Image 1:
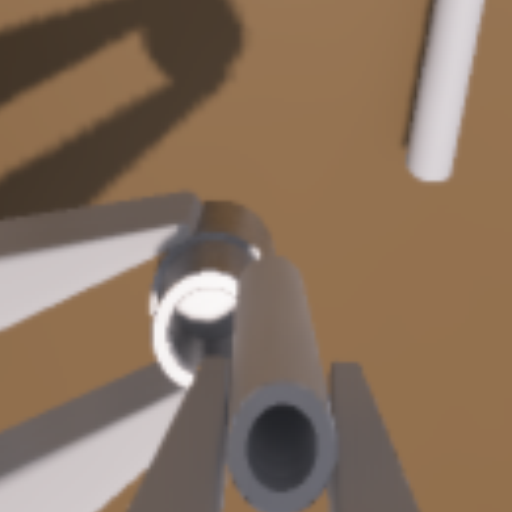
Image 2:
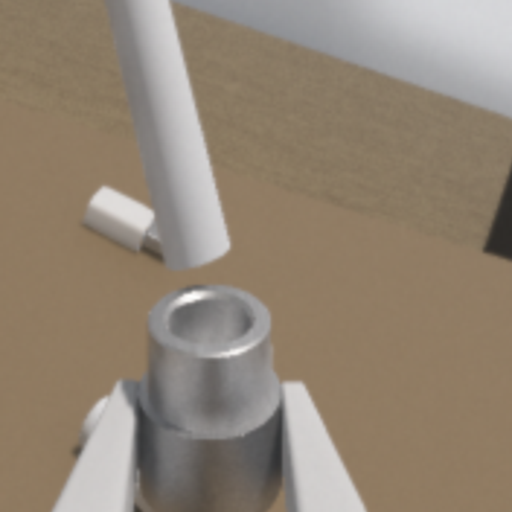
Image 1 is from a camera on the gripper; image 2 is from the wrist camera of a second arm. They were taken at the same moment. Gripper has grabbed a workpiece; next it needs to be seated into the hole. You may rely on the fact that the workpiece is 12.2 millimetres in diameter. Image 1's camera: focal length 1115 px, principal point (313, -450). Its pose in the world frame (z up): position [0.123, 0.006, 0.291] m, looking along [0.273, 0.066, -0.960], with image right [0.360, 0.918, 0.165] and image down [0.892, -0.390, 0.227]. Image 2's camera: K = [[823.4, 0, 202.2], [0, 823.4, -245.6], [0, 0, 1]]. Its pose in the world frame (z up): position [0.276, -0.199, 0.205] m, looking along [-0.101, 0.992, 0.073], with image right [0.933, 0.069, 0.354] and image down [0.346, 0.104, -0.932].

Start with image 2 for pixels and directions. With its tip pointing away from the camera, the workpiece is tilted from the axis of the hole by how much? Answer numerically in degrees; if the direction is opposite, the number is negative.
-10
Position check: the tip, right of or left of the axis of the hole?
left
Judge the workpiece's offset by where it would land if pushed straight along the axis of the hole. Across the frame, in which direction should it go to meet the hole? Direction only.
right
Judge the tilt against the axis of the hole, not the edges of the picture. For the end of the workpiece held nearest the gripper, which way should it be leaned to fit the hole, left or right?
right
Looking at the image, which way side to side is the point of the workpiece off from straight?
Right
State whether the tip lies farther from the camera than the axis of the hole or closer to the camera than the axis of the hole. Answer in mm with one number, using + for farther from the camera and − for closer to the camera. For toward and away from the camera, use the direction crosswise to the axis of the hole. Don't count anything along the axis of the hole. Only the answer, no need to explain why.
13
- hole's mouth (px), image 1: (208, 332)
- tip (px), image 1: (270, 294)
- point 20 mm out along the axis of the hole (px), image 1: (199, 405)
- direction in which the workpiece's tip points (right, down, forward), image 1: [-0.05, 0.41, 0.91]
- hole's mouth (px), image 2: (209, 316)
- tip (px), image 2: (198, 255)
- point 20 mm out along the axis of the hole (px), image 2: (208, 190)
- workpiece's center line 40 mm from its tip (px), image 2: (144, 32)
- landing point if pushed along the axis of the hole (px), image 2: (198, 273)
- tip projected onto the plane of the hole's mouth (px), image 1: (270, 284)
